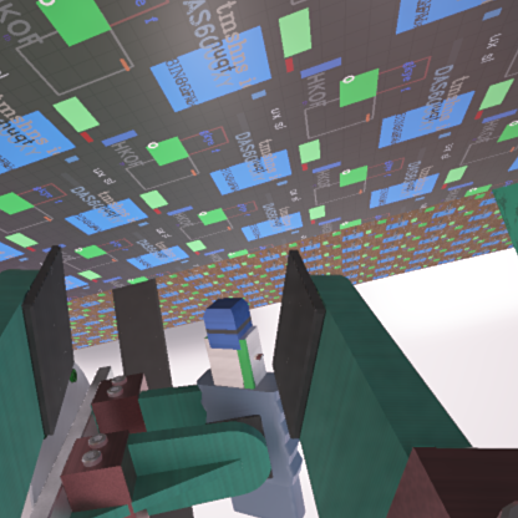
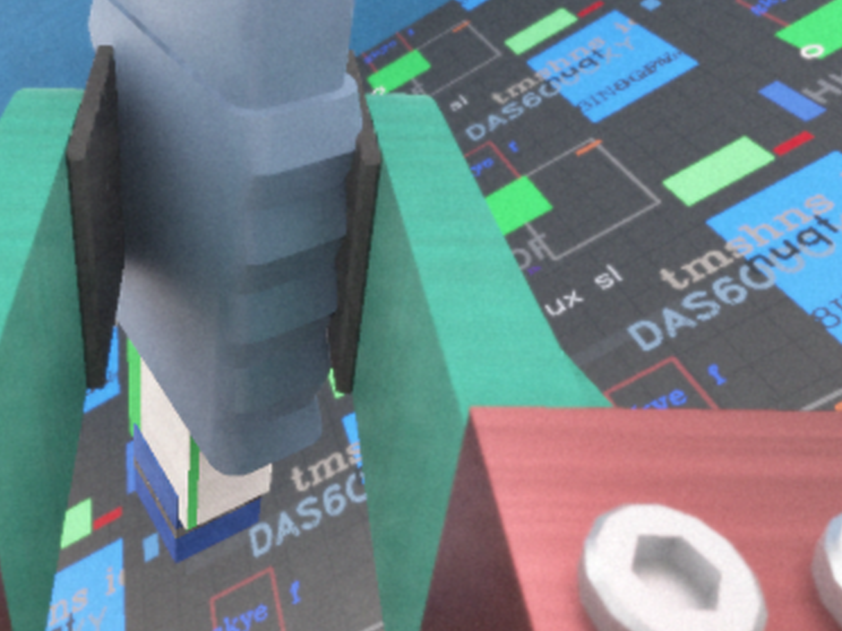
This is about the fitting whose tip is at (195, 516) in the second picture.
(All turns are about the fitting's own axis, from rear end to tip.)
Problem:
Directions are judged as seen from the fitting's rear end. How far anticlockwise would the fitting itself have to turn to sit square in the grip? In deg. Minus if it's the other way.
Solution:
-30

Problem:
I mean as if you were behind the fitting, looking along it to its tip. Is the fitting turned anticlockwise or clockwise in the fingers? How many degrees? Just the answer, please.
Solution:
anticlockwise, 30°

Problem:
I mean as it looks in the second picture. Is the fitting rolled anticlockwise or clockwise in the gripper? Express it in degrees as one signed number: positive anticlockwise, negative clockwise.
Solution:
+30
